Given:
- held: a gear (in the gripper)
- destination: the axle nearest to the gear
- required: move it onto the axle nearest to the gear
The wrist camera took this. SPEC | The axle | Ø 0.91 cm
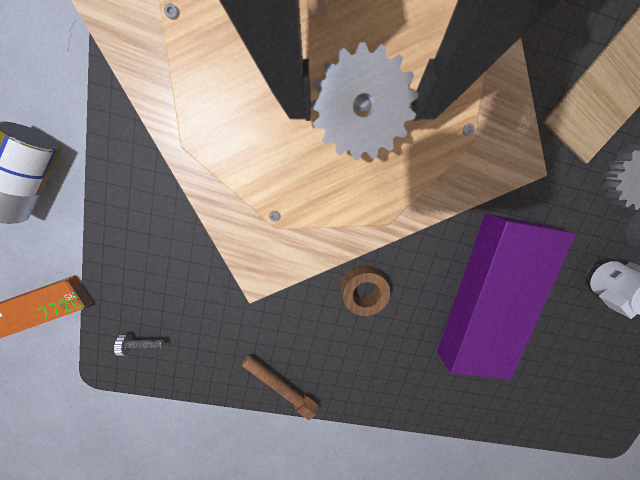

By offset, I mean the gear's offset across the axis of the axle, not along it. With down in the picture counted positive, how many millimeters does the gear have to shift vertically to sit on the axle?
-2.8 mm

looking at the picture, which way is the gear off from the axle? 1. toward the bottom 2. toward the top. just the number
1

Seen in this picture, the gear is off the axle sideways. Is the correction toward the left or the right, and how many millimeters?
Toward the right, 1.3 mm

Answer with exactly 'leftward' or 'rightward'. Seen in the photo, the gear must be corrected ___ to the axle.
rightward

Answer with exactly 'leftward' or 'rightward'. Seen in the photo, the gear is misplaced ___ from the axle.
leftward

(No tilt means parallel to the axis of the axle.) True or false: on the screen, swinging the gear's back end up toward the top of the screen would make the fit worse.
False

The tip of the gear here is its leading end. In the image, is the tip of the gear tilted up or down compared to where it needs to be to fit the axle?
up

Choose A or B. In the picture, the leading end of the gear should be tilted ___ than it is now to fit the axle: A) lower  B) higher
A

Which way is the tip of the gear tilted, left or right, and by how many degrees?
Right, 4 degrees
